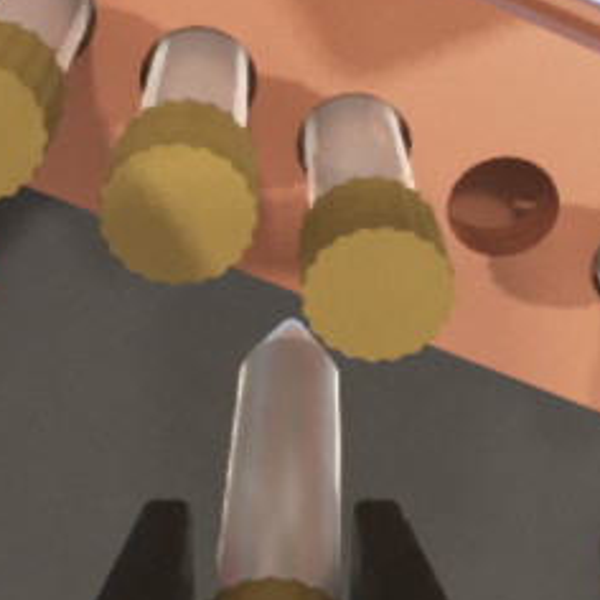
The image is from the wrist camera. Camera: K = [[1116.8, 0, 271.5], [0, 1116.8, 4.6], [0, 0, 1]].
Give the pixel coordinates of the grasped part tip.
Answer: (291, 329)

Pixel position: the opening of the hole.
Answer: (503, 207)

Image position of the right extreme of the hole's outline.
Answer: (559, 197)

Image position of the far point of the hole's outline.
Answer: (510, 256)

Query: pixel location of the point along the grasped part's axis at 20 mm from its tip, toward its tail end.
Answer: (285, 445)

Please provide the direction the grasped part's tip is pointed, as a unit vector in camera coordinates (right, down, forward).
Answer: [0.05, -0.30, 0.95]

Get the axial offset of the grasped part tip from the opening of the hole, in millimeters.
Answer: 1.2

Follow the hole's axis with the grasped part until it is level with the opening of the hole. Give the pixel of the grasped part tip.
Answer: (291, 323)

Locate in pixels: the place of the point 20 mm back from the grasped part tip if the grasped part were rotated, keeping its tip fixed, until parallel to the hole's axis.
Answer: (295, 449)

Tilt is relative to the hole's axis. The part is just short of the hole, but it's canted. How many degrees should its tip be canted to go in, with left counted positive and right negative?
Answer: +3°

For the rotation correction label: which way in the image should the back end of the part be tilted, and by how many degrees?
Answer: Right, 3°

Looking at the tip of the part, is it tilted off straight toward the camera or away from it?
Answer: Away

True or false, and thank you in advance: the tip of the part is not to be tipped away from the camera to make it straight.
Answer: True

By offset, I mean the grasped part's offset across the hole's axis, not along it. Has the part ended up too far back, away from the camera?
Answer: Yes

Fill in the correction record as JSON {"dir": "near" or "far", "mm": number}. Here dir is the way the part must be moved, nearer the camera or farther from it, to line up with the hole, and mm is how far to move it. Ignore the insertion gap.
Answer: {"dir": "near", "mm": 9.9}

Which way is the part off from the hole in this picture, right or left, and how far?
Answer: Left, 26.3 mm
